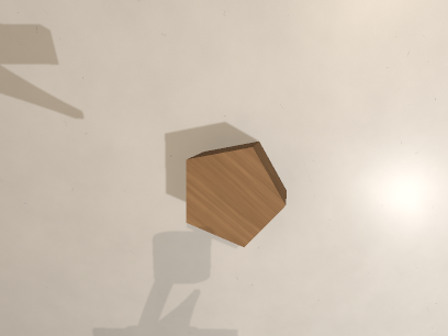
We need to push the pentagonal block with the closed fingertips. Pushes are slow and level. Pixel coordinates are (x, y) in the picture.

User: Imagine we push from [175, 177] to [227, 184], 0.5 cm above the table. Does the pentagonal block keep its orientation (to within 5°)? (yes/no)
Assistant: yes
